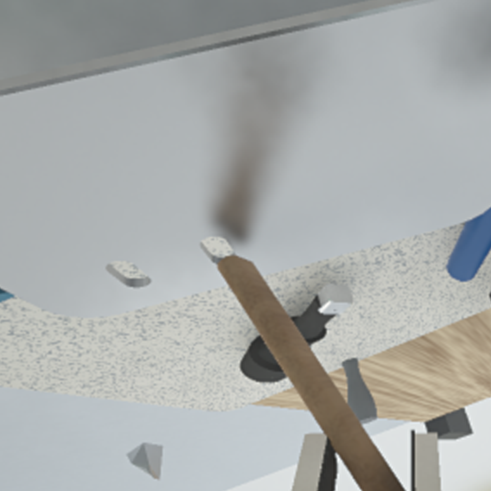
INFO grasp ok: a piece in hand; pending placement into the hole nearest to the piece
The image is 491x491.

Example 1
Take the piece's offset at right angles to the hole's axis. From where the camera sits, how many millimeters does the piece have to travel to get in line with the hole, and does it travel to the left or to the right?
2.6 mm, to the left
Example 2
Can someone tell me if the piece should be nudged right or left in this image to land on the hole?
It should be nudged left.
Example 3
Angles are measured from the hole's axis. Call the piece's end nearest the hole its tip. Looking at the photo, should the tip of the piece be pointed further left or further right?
It should be pointed further right.
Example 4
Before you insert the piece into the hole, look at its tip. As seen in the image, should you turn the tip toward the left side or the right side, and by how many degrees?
The right side, 19.9 degrees
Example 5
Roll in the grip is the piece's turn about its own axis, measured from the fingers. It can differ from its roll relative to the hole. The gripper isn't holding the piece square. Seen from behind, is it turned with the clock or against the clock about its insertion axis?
It's turned against the clock.
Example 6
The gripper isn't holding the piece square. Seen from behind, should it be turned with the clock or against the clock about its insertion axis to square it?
It should be turned with the clock.
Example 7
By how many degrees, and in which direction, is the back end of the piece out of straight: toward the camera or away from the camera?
1.7°, away from the camera
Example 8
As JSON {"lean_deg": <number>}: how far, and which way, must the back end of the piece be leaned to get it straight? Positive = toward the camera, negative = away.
{"lean_deg": 1.7}
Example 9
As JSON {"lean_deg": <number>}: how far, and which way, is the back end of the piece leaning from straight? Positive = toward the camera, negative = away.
{"lean_deg": -1.7}
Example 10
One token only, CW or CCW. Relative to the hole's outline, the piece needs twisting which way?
CW
